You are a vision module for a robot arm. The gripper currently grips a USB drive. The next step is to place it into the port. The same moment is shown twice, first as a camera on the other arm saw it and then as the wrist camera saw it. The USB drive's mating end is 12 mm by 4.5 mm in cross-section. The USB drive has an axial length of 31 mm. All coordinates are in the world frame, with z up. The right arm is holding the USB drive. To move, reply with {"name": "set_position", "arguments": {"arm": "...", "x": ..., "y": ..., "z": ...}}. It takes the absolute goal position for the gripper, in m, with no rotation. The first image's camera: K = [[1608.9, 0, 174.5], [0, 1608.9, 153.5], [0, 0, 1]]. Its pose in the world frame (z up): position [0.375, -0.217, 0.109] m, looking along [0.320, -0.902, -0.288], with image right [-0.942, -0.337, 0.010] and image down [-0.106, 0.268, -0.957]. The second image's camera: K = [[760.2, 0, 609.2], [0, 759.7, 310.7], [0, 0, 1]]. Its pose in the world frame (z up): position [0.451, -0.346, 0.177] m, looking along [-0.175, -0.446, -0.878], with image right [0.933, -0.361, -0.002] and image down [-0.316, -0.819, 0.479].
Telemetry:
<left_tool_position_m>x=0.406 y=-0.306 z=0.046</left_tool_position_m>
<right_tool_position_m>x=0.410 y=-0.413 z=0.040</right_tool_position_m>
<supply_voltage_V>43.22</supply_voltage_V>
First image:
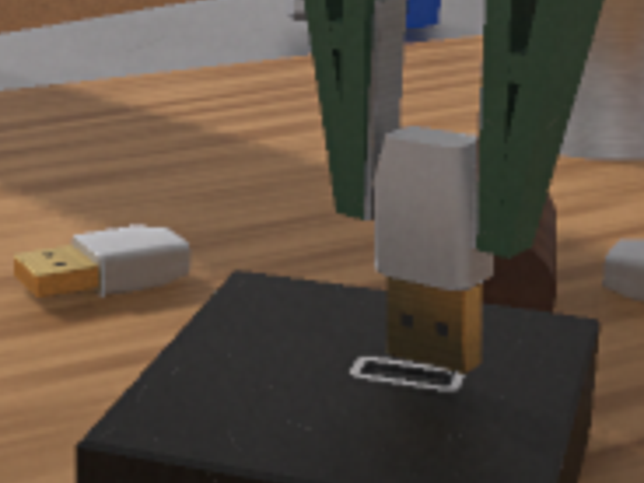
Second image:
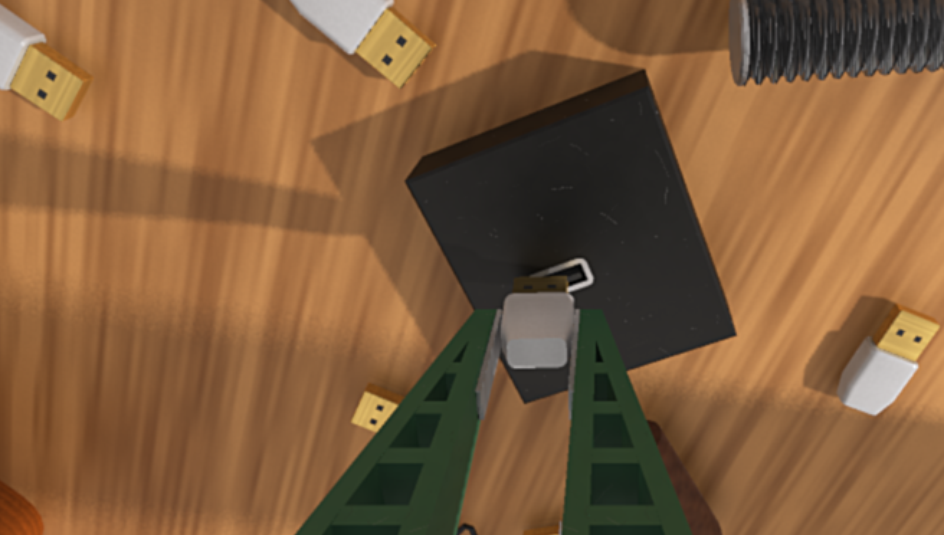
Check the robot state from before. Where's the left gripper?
x=0.406 y=-0.306 z=0.046

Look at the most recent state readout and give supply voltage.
43.22 V

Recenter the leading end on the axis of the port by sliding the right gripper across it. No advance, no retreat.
{"name": "set_position", "arguments": {"arm": "right", "x": 0.414, "y": -0.415, "z": 0.040}}
